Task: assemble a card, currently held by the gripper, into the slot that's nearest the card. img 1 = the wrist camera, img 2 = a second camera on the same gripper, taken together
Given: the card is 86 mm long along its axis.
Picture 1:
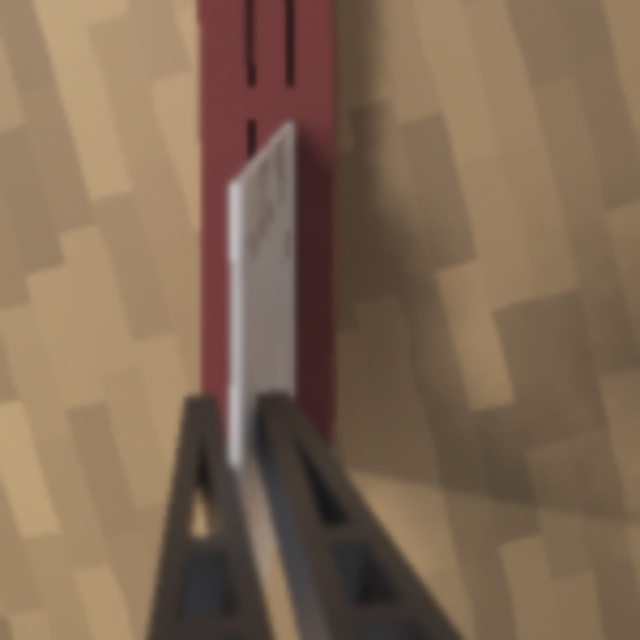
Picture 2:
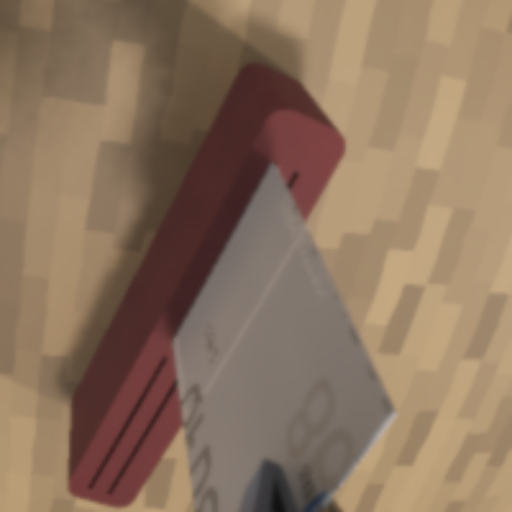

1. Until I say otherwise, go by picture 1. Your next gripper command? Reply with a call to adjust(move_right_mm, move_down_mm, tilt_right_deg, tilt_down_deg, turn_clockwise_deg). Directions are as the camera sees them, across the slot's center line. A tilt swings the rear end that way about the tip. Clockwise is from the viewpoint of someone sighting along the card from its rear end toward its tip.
adjust(-0.1, -0.1, 0, 0, 0)
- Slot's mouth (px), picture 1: x=291, y=290
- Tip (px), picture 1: x=292, y=291
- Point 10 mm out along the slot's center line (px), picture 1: x=287, y=304
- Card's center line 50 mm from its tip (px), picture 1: x=267, y=374
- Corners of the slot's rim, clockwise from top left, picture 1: x=286, y=124, x=295, y=124, x=293, y=448, x=285, y=448
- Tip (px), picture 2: x=221, y=257
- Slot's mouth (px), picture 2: x=221, y=258
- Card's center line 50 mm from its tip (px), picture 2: x=256, y=391
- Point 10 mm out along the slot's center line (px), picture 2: x=227, y=279
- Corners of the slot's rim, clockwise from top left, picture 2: x=269, y=165, x=274, y=167, x=177, y=340, x=173, y=339
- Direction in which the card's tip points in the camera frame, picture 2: [-0.09, -0.38, 0.92]
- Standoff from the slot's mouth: 0.2 mm
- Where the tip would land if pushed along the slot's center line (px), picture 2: x=221, y=257
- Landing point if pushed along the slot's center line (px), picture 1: x=292, y=291
